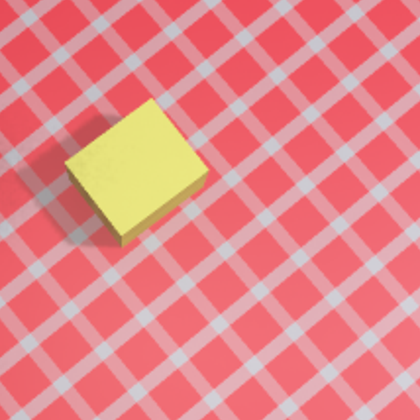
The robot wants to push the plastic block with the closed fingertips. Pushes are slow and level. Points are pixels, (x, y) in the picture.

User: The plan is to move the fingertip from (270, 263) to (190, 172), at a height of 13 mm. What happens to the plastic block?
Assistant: It slides, and turns counterclockwise by about 10° (seen from above).
